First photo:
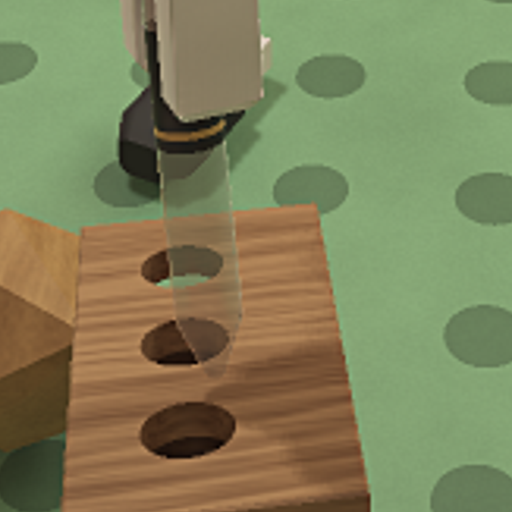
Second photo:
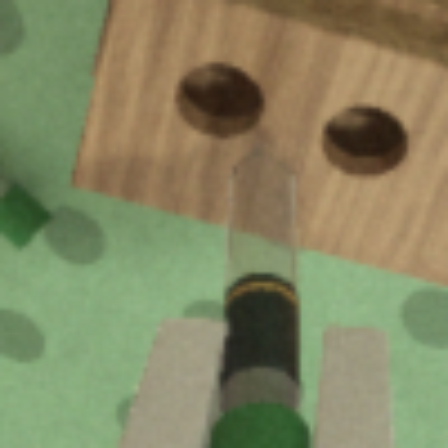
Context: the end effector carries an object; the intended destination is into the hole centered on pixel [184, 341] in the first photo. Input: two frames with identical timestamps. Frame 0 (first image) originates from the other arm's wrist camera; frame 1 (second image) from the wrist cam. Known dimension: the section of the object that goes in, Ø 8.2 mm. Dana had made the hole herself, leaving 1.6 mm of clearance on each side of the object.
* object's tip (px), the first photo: (215, 374)
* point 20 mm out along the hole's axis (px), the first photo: (173, 196)
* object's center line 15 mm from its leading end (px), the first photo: (202, 256)
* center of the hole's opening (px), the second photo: (364, 142)
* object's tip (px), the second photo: (262, 149)
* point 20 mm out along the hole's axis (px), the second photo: (357, 239)
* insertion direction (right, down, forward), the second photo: [0.03, -0.56, 0.83]
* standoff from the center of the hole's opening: 3 mm
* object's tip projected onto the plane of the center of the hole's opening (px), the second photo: (264, 138)
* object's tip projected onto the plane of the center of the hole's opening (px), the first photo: (216, 393)

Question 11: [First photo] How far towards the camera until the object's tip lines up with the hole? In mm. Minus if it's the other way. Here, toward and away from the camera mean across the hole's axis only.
-13

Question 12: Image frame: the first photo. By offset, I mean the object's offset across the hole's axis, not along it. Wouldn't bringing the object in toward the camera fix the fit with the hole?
No

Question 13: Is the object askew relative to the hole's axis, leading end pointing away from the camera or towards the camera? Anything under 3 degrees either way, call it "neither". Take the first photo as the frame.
towards

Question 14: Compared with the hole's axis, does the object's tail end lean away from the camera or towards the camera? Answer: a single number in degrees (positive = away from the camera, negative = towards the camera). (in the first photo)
+5
